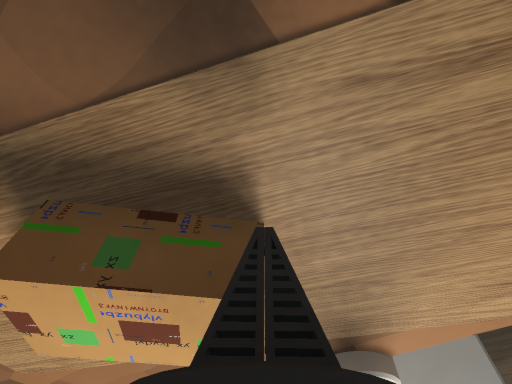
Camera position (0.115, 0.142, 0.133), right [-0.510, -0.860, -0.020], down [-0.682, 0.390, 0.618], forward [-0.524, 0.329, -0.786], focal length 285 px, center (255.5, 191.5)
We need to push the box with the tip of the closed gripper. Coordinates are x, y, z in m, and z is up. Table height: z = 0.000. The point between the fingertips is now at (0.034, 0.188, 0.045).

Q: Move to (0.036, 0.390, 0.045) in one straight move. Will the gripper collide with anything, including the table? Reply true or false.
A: true
